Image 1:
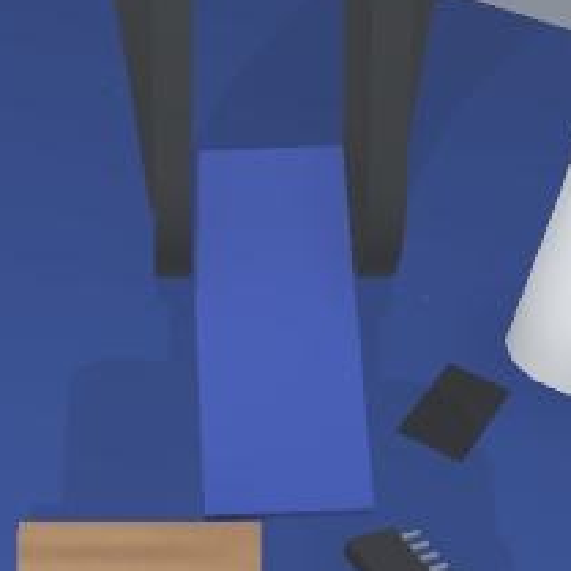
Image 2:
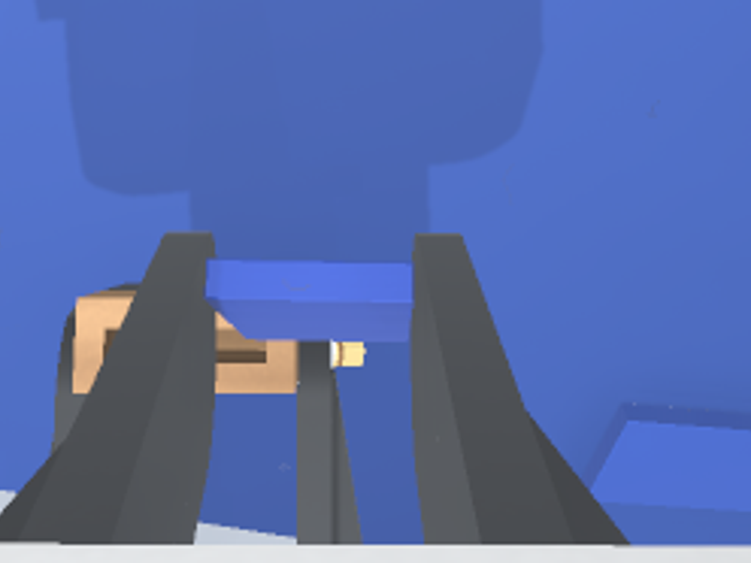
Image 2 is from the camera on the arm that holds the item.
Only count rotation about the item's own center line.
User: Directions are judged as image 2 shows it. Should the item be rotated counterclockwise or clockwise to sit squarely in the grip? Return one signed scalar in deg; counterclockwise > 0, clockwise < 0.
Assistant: 1

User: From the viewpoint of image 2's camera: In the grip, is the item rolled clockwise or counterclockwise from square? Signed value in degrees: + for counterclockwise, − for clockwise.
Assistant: -1

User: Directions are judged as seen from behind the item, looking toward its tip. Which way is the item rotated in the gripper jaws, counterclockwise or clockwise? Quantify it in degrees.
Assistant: clockwise, 1°
